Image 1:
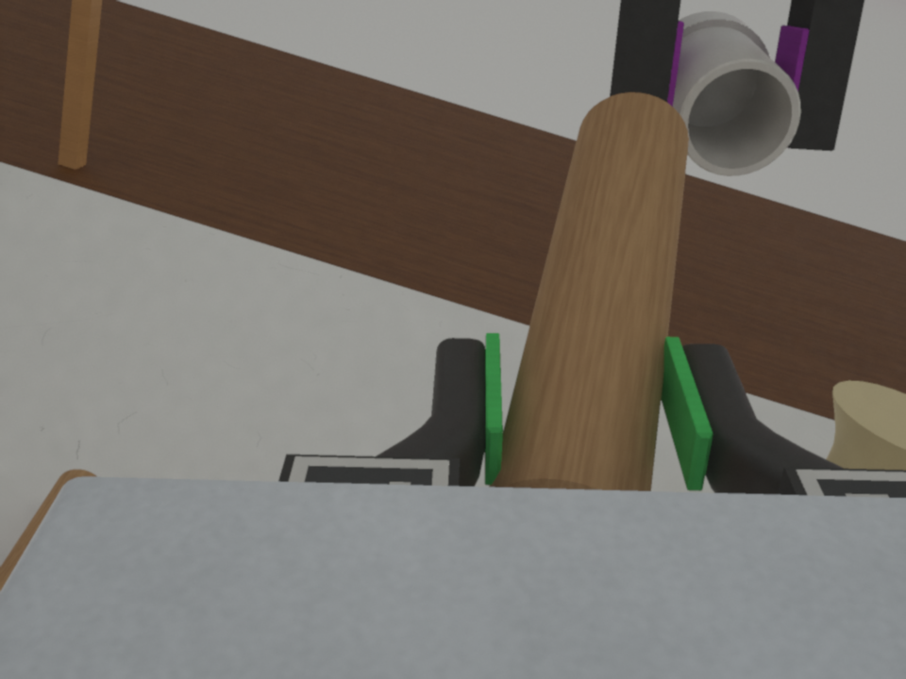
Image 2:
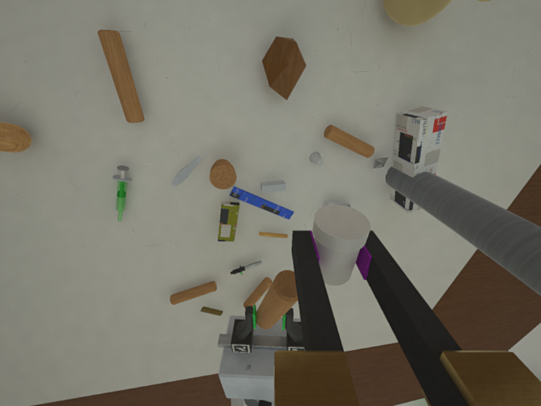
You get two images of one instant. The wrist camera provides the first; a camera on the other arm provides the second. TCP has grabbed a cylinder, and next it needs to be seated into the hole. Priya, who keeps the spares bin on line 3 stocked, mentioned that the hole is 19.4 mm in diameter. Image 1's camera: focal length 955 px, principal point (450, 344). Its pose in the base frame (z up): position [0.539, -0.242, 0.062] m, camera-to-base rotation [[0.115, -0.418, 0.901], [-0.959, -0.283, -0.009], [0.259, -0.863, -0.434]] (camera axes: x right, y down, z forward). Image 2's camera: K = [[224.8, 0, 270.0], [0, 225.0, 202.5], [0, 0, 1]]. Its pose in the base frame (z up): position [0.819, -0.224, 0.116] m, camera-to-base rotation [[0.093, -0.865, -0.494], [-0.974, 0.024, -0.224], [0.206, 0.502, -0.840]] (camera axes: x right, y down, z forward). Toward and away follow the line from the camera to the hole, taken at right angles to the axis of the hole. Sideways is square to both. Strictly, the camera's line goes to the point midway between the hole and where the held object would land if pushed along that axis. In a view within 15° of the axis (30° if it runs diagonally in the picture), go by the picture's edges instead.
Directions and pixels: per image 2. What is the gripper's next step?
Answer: Tilt the cylinder's tail end 15° to the right and 12° toward the viewer, pivoting on its tip. Move the cylinder 21.4 mm to the right and 6.2 mm away from the viewer. Then slide it straight in.
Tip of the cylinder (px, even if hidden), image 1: (633, 135)
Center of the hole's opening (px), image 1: (739, 120)
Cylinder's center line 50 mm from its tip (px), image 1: (598, 329)
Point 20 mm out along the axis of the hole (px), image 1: (766, 155)
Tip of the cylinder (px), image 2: (289, 284)
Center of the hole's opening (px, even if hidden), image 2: (330, 268)
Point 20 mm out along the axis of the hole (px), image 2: (325, 289)
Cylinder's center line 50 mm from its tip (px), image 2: (273, 306)
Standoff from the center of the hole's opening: 14.4 mm
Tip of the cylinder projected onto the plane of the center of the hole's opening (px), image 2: (291, 268)
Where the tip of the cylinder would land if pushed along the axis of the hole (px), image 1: (623, 111)
